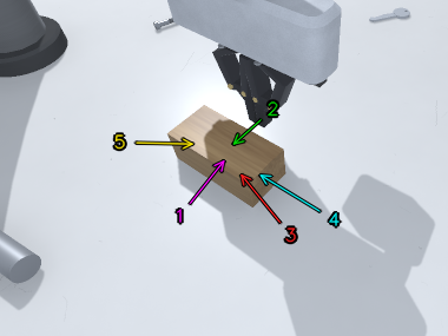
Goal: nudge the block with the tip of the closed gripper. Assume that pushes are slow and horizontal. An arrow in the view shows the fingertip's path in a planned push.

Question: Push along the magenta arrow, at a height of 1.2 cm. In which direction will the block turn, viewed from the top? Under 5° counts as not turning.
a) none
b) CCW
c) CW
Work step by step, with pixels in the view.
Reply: The push goes from (190, 203) to (223, 161).
In the view, it goes mostly up.
The center of mass is at (227, 153).
The push's line passes through the center of mass.
Pushing up, through the center of mass, slides it with almost no turn.
Answer: a
